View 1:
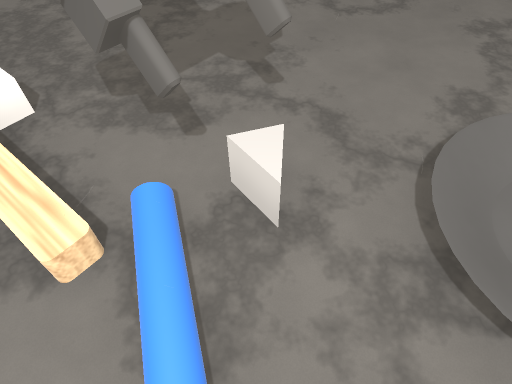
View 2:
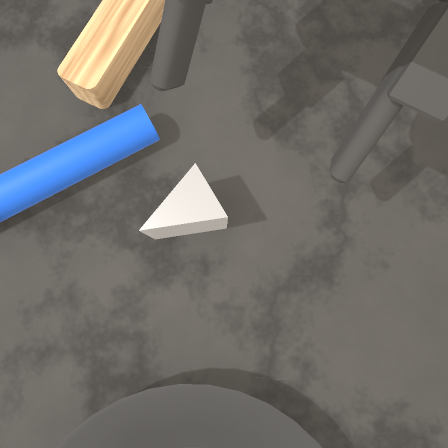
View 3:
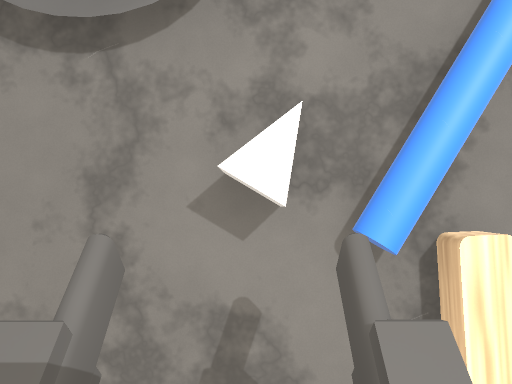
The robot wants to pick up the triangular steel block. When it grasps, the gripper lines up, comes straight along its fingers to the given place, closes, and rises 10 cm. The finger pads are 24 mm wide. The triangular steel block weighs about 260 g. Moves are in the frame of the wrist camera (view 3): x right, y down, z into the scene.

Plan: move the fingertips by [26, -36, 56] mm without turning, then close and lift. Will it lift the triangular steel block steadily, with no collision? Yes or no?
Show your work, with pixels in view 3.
Open fingertips: [212, 162] and [365, 162]
Their height above the table: 20 mm
Way in: clear.
The fingers overlap it by 30 mm from their tips.
Width at the pads: 33 mm
Once gripped, the pads press on it head-on.
Weight: about 260 g
Center of mass: [267, 162]
The pads can hold that.
Answer: Yes

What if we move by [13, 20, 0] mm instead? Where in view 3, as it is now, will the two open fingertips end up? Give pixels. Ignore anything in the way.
[157, 306] and [374, 306]

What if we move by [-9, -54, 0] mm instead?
[95, 102] and [312, 101]

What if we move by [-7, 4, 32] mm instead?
[131, 248] and [307, 247]
